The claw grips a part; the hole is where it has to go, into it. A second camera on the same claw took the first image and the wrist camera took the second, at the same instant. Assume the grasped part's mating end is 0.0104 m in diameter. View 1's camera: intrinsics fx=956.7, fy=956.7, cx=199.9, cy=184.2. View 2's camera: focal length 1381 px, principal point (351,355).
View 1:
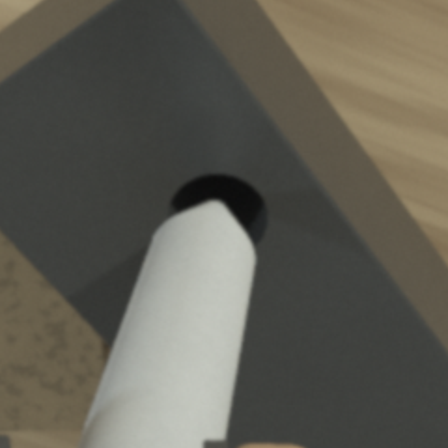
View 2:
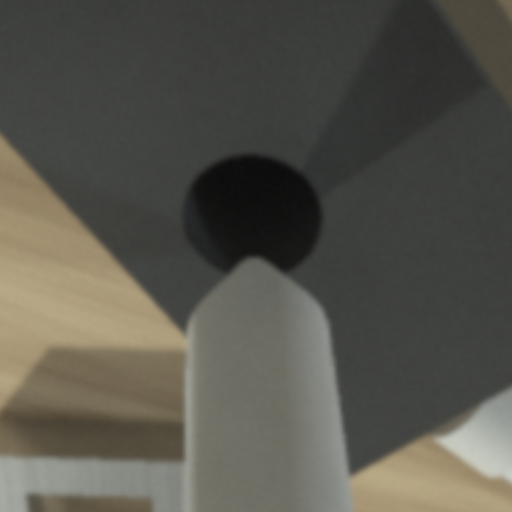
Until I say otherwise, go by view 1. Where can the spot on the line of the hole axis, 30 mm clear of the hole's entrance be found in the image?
(205,396)
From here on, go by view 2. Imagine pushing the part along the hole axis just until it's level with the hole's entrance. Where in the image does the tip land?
(256,250)
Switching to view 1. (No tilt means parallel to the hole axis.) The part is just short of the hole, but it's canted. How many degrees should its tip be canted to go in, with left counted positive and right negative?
+5°
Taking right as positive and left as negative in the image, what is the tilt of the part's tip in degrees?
5°
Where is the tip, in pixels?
(214,212)
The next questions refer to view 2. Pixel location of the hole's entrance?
(252,218)
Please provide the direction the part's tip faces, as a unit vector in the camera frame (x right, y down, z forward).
[-0.09, -0.56, 0.82]
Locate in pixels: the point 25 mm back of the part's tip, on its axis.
(266,471)
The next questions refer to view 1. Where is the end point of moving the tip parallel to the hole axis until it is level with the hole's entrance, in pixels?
(215,195)
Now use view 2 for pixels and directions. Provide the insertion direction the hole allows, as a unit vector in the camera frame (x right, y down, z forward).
[0.00, -0.55, 0.84]
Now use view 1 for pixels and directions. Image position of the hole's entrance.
(217,217)
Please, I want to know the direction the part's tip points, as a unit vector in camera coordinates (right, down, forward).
[0.14, -0.45, 0.88]
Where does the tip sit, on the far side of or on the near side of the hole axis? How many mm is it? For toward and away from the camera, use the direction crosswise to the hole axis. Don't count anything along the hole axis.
near side, 3 mm
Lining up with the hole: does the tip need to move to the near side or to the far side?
far side
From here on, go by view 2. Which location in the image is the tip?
(254,272)
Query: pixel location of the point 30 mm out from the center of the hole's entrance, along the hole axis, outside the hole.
(224,442)
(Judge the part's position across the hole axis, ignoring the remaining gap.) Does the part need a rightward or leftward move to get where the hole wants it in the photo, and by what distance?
Leftward, 1 mm
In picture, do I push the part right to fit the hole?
No
